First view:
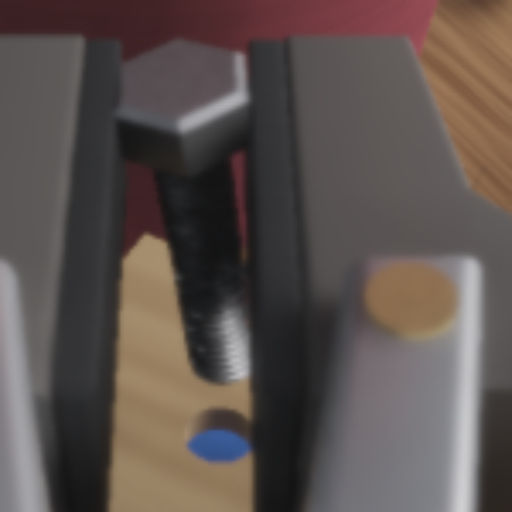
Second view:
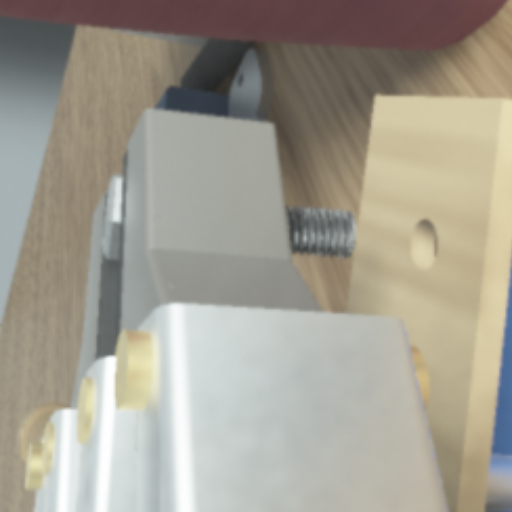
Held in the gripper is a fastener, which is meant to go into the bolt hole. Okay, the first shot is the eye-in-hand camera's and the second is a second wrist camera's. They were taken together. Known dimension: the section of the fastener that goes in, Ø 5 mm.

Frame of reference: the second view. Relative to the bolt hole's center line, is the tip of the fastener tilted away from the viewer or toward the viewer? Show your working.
If it were straight, the fastener would be seen about 64° from end-on
It's seen about 72° from end-on
Its rear end leans 72 - 64 = 8° away from the viewer, so its tip points toward the viewer
So: Toward

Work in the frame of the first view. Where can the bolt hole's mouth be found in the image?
(219, 434)

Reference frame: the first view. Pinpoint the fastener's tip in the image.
(224, 360)

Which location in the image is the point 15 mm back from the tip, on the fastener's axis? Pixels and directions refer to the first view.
(198, 205)

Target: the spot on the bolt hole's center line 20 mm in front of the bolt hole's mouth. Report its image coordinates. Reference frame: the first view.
(234, 247)

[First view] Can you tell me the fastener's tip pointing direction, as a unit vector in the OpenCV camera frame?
[0.11, 0.82, 0.56]

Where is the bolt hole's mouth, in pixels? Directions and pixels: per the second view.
(423, 244)

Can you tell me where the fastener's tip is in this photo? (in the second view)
(349, 234)

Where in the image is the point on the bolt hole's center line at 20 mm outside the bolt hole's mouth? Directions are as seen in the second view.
(248, 220)

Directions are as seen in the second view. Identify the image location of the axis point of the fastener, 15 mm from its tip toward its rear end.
(207, 222)

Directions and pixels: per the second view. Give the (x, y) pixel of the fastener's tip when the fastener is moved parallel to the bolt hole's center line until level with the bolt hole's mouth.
(423, 244)

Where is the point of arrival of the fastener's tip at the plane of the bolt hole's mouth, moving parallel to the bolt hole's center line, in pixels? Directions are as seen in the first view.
(218, 434)
